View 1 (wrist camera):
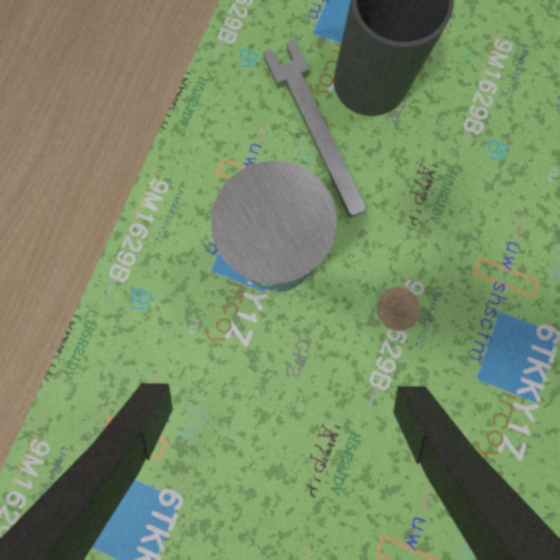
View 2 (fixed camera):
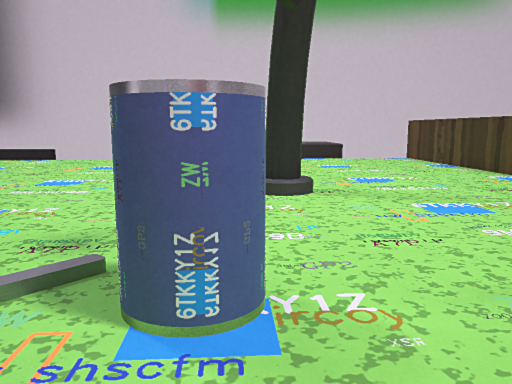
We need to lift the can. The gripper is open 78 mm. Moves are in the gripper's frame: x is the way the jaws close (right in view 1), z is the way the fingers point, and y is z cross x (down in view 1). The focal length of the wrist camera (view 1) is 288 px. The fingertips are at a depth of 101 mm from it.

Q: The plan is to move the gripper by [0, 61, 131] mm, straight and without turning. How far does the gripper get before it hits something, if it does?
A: All the way

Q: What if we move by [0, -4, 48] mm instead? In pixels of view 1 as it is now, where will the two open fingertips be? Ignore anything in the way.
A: [205, 321] and [361, 322]

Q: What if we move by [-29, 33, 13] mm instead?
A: [125, 435] and [306, 437]

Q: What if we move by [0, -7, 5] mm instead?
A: [174, 371] and [392, 374]

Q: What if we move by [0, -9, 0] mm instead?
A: [168, 375] and [398, 378]

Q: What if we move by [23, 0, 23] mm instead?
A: [244, 357] and [429, 359]

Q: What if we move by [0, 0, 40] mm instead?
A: [202, 336] and [364, 338]

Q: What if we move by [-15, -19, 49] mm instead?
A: [173, 293] and [332, 294]
